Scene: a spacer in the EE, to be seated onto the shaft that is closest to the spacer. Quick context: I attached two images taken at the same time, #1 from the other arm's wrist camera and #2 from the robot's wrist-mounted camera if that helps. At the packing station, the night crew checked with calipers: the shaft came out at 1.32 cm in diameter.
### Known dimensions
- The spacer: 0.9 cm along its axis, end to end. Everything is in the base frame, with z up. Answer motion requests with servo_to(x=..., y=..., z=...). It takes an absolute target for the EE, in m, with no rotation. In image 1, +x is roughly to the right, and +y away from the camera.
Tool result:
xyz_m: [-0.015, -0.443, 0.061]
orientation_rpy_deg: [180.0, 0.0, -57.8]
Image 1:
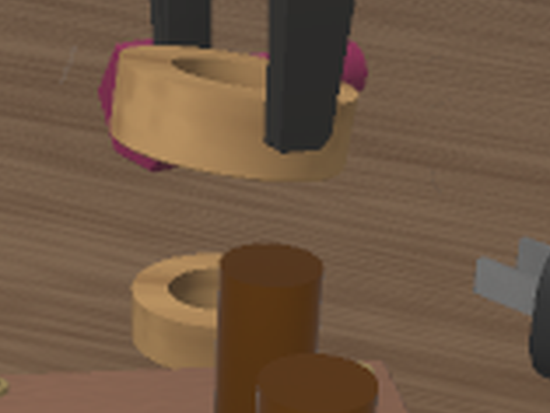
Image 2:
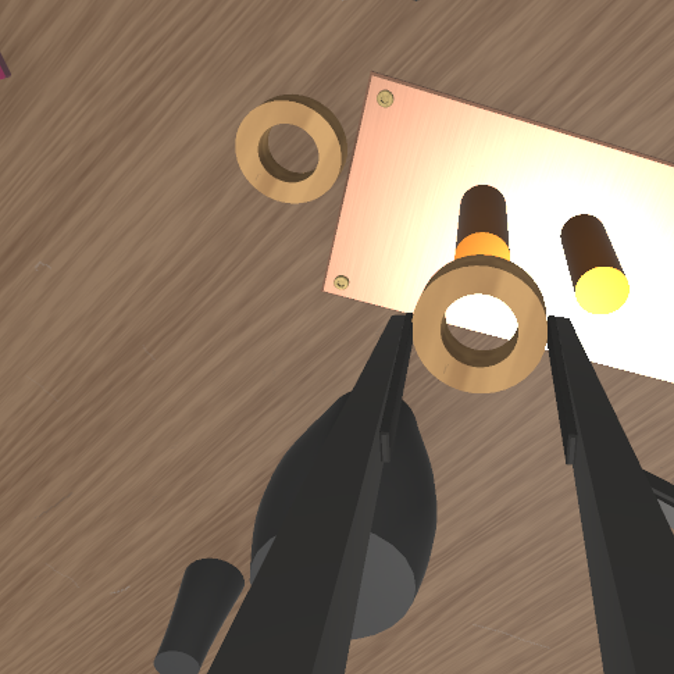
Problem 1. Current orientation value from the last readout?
[180.0, 0.0, -57.8]
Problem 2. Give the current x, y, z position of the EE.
[-0.015, -0.443, 0.061]
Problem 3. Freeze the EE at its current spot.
servo_to(x=-0.015, y=-0.443, z=0.061)
